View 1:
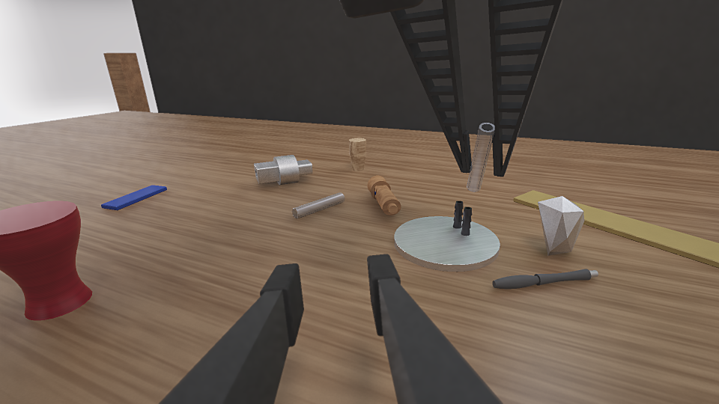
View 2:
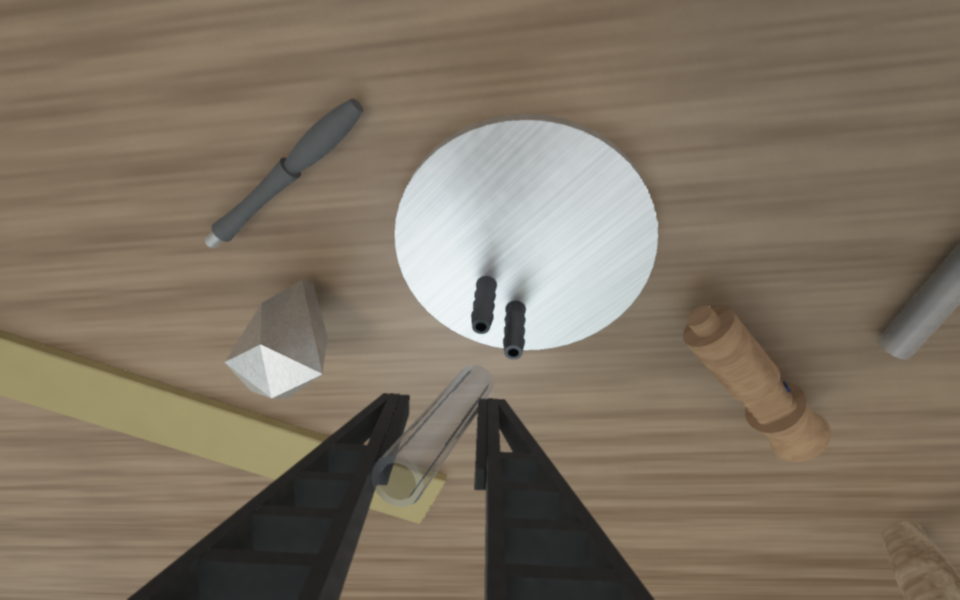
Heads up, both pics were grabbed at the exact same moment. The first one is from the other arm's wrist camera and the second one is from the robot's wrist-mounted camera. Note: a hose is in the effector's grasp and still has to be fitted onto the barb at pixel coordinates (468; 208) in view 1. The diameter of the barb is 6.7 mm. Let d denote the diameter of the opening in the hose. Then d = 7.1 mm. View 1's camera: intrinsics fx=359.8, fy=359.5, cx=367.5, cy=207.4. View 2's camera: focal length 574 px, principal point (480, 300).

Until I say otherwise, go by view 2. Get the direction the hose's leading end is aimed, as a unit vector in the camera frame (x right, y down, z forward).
[0.26, -0.20, 0.95]
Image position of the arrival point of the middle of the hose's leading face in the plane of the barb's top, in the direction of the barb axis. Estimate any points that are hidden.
(479, 349)
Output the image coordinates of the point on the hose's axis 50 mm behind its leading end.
(403, 473)
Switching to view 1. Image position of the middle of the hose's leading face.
(473, 187)
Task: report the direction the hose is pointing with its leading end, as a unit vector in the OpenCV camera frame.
[0.06, 0.67, 0.74]
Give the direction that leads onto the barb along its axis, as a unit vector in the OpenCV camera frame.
[0.01, 0.92, 0.39]
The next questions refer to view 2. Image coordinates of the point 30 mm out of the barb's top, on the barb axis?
(470, 406)
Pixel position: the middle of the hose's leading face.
(475, 382)
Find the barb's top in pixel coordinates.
(480, 327)
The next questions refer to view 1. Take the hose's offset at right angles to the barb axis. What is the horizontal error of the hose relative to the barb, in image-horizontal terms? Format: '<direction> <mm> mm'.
right 2.3 mm
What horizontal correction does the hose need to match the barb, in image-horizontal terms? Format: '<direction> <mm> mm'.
left 2.3 mm
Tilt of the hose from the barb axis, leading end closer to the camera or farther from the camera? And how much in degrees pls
farther, 25°
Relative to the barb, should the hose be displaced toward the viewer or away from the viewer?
Toward the viewer
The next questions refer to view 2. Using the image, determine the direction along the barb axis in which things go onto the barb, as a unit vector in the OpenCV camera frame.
[0.08, -0.57, 0.81]
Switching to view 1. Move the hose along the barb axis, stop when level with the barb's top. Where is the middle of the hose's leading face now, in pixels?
(471, 204)
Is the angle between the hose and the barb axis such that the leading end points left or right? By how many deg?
left, 5°
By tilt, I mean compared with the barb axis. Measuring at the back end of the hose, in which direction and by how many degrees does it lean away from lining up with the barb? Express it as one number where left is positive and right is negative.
-5°
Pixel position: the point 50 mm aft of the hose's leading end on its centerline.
(486, 131)
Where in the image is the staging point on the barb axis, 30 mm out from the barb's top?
(472, 168)
